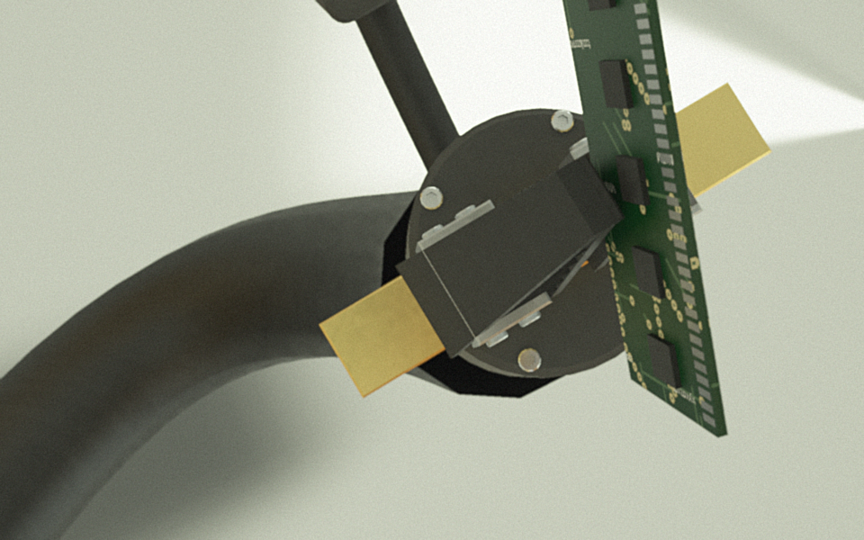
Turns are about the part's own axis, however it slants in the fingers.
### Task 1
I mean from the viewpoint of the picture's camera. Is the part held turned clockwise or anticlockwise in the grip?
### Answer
Clockwise
